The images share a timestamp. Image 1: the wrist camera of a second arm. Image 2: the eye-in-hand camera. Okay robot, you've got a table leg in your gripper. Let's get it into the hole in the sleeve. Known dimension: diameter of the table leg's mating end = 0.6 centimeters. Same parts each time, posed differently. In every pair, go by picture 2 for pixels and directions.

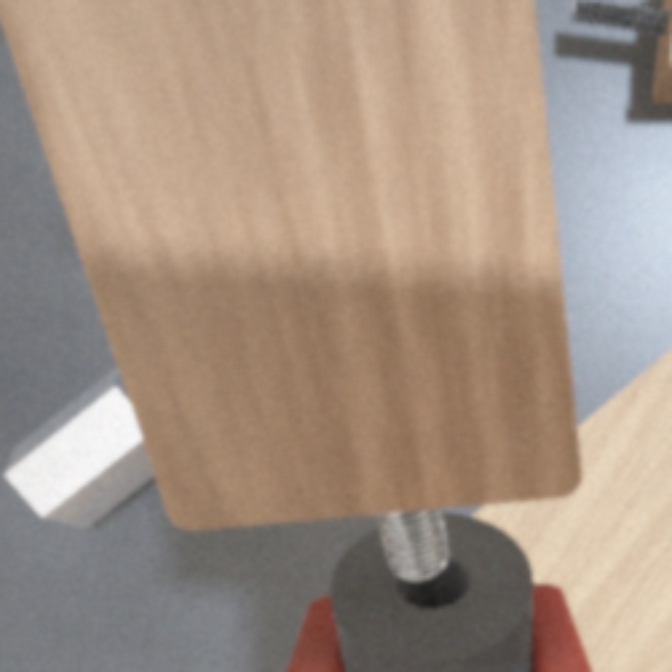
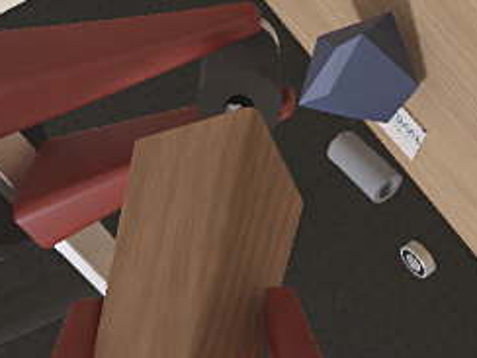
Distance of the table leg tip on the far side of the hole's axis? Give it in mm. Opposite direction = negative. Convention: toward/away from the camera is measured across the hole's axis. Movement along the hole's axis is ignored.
-0.9
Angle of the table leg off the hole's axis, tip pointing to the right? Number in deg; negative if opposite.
7
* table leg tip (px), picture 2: x=236, y=113
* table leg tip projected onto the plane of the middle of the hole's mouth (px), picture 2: x=236, y=104

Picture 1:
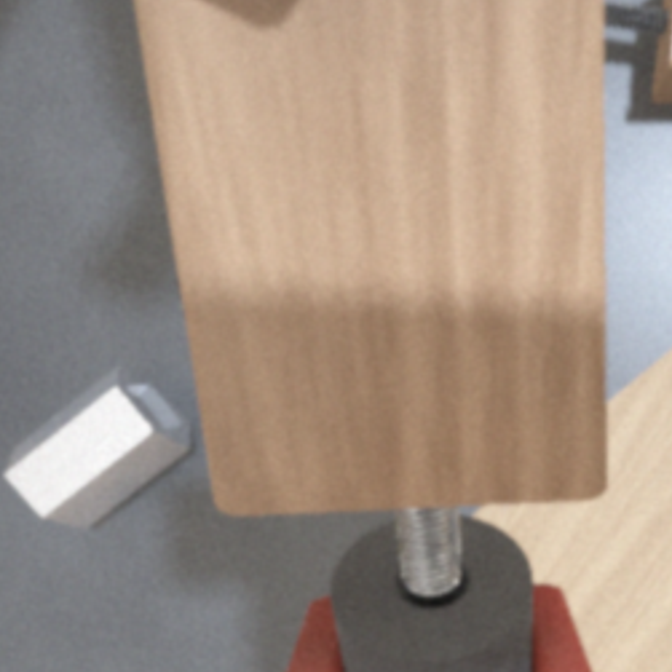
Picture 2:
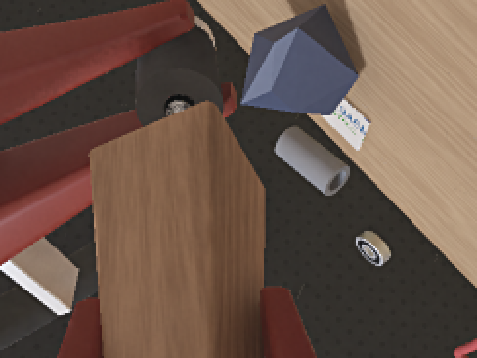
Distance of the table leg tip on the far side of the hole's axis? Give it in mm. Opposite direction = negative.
0.0
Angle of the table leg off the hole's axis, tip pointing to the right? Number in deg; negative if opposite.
1
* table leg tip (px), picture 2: x=179, y=110
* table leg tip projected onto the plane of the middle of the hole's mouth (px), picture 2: x=179, y=107

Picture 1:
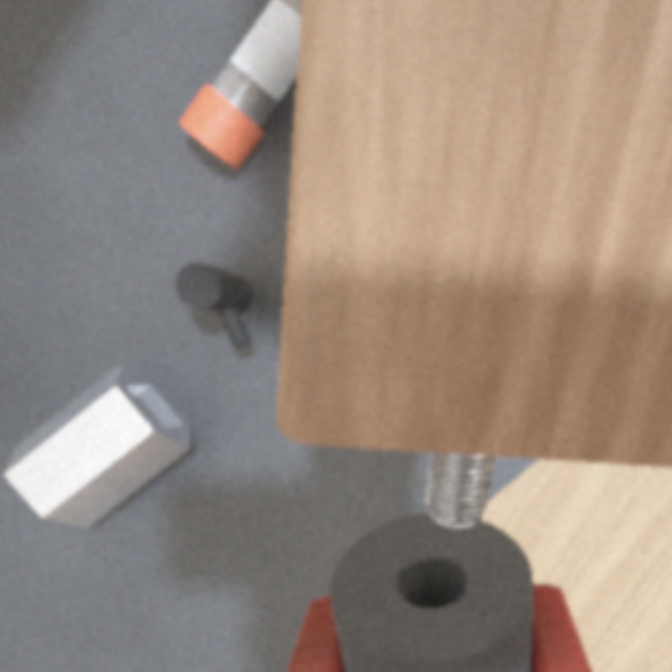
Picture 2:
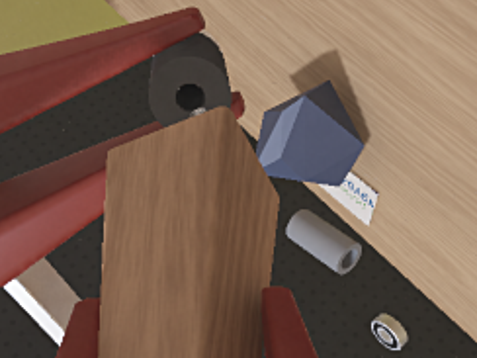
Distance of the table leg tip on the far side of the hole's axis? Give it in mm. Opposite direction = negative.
1.9
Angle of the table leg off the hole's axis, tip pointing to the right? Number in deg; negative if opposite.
5
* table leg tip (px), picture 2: x=201, y=118
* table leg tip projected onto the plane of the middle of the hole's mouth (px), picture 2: x=200, y=104
